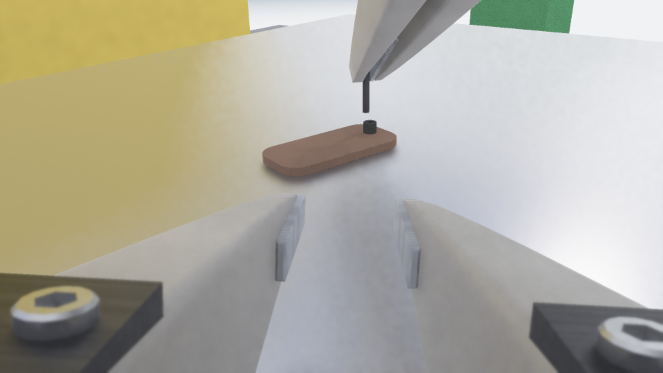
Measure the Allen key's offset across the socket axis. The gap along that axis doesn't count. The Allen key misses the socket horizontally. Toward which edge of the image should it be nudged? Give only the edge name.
right
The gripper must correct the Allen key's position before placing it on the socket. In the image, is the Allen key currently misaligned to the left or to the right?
To the left
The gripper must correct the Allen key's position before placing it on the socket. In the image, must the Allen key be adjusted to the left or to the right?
To the right
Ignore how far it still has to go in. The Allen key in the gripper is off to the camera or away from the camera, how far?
Away from the camera, 5.4 mm.
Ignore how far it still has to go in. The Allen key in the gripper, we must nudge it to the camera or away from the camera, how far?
To the camera, 5.4 mm.
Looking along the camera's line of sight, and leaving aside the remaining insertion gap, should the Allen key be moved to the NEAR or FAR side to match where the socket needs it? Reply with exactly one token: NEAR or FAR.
NEAR
